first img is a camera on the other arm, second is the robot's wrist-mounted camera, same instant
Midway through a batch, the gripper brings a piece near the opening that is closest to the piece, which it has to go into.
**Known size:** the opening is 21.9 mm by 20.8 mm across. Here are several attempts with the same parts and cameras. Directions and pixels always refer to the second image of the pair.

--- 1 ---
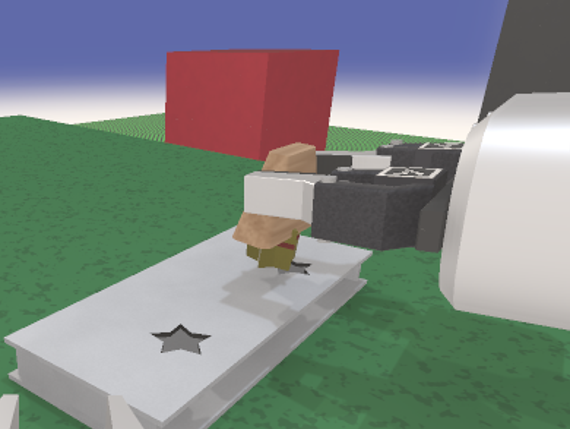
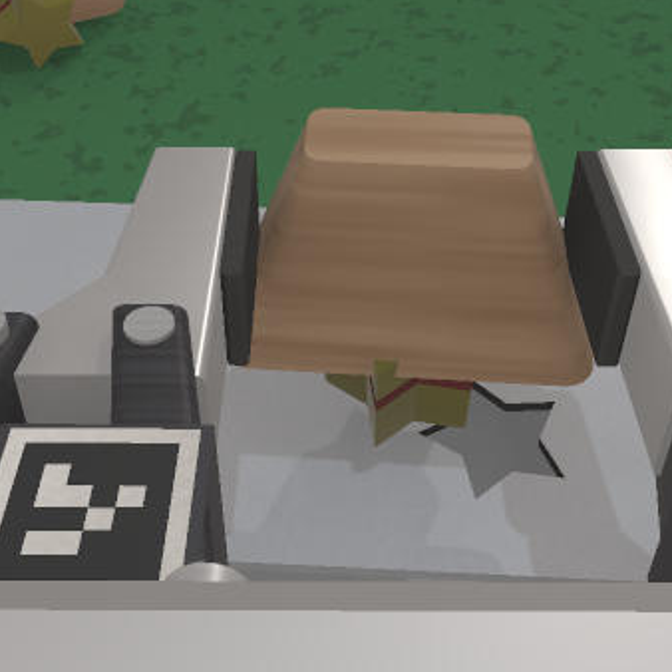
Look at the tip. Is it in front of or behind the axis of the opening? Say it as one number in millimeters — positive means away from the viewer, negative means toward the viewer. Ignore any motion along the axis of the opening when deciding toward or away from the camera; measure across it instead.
1.3
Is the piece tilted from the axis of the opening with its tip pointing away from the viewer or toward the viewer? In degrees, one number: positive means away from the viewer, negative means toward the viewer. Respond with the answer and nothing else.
5
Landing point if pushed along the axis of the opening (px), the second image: (400, 414)

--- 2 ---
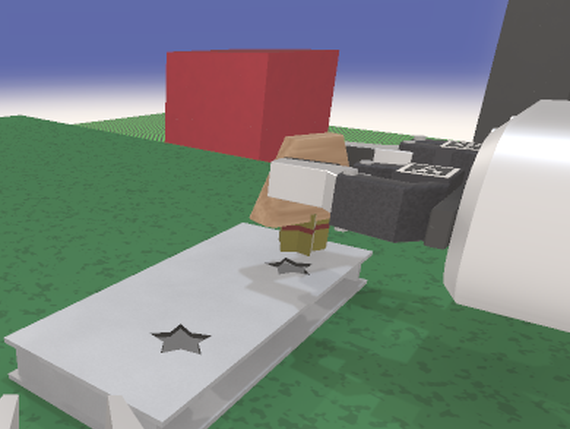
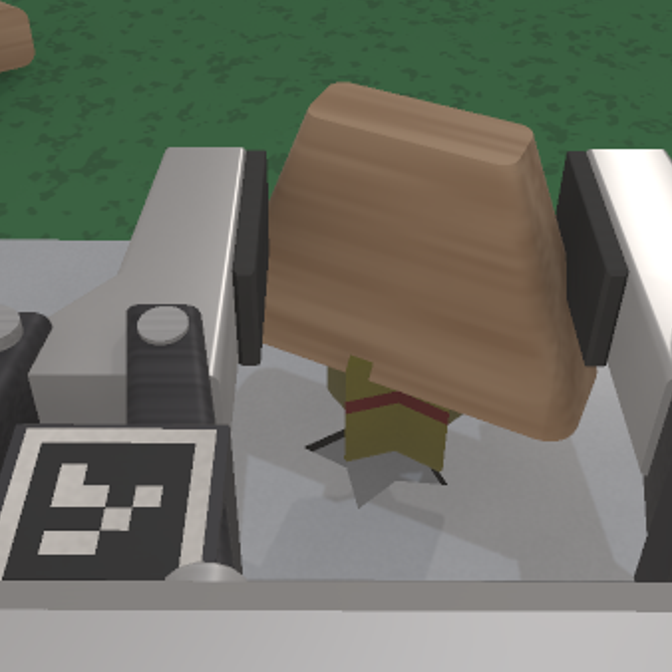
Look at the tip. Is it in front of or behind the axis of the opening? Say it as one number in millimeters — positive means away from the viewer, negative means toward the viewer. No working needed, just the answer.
-2.2
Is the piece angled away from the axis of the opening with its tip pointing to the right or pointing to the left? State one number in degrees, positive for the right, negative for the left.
0
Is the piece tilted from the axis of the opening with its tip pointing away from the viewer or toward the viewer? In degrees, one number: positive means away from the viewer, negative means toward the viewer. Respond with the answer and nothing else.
0
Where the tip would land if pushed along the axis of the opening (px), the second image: (395, 460)

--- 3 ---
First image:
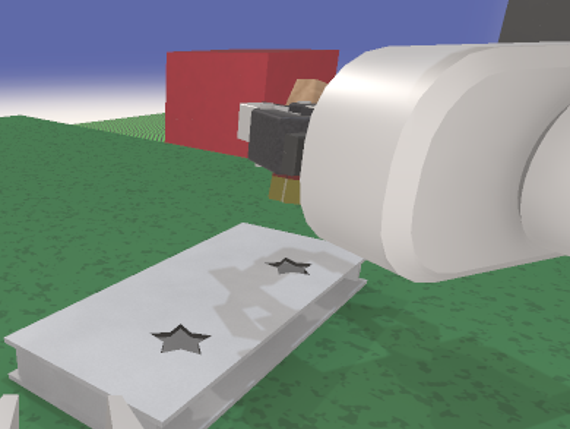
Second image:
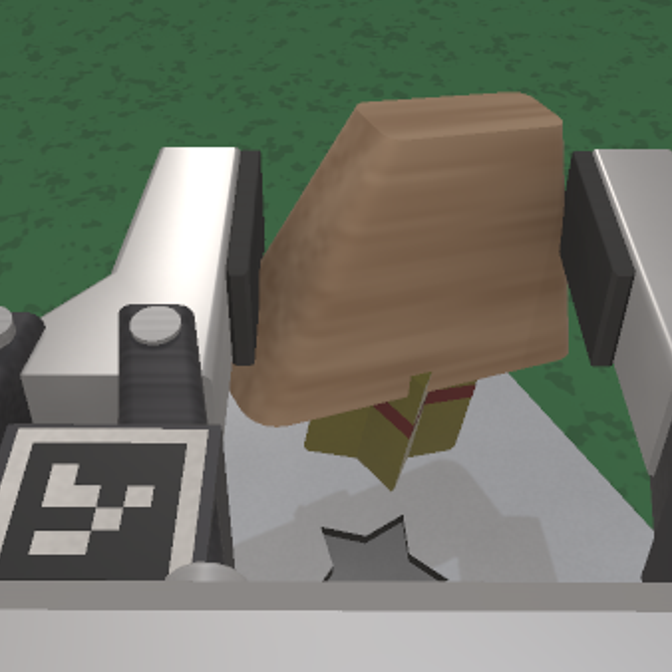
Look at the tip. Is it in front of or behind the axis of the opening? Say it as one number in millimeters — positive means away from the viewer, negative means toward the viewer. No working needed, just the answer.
1.9
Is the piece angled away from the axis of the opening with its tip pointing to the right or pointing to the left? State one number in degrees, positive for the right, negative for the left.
-10
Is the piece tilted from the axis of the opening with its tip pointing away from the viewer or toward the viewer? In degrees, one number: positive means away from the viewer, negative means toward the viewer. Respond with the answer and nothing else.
-7
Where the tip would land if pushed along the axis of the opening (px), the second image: (367, 559)

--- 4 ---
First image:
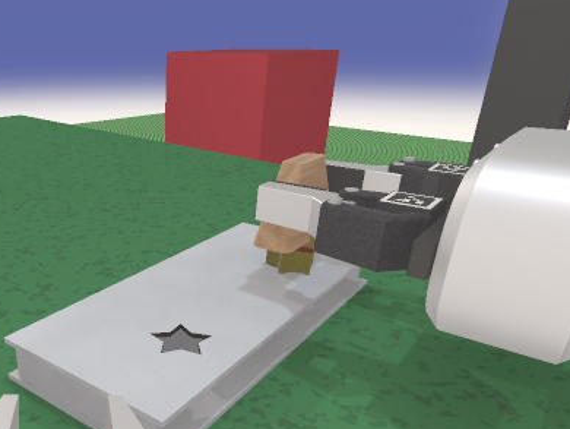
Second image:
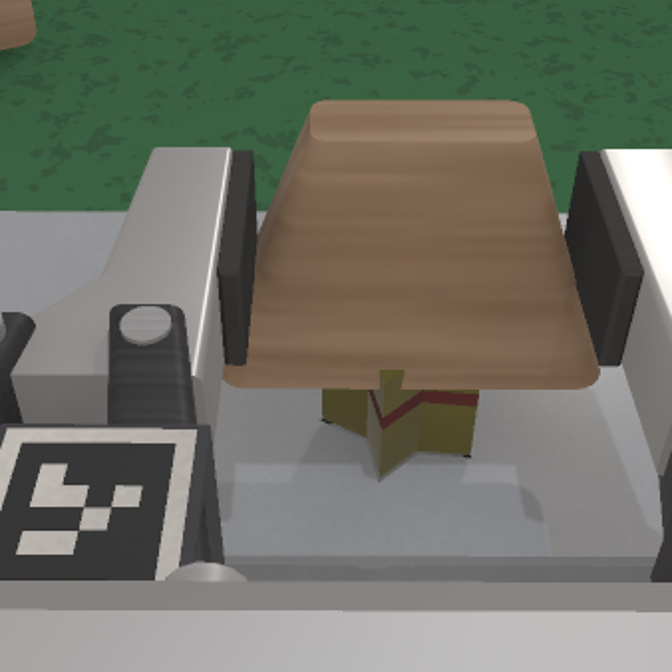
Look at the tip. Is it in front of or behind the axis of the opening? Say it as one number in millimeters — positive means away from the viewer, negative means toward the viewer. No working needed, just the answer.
-0.1
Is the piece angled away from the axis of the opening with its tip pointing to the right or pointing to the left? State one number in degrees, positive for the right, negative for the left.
0
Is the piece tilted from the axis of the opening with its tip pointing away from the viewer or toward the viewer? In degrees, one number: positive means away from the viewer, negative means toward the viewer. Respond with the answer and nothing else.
0
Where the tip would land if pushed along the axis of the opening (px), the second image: (401, 420)
